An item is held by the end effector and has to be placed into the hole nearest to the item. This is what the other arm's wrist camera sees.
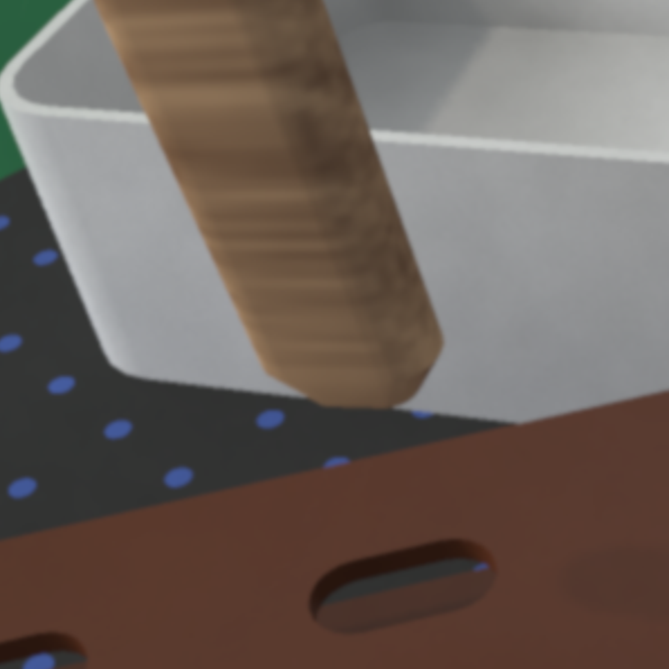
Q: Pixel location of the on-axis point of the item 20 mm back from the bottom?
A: (283, 184)
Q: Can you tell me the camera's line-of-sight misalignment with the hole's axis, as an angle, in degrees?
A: 45
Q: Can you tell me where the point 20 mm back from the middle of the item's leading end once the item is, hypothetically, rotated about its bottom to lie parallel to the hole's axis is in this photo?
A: (310, 184)
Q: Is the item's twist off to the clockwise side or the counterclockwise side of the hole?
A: clockwise
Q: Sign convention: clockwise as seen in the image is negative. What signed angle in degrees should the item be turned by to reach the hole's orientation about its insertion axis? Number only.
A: 30
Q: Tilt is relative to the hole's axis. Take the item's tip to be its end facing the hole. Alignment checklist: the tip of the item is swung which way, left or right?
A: right
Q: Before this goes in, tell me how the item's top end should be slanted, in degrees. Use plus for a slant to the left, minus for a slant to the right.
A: -6°
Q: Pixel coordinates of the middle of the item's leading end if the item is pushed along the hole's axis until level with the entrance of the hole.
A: (420, 582)
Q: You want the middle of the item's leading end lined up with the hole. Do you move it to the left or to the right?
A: Left
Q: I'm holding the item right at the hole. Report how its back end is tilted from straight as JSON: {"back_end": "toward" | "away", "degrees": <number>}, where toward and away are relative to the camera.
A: {"back_end": "away", "degrees": 3}
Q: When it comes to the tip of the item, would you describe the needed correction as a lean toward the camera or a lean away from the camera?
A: Away
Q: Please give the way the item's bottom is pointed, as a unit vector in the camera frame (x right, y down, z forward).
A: [0.20, 0.69, 0.69]
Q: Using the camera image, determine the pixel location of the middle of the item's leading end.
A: (367, 388)
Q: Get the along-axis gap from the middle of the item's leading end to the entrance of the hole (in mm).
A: 23.7
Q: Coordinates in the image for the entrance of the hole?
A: (403, 585)
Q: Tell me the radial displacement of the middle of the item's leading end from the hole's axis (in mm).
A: 1.7
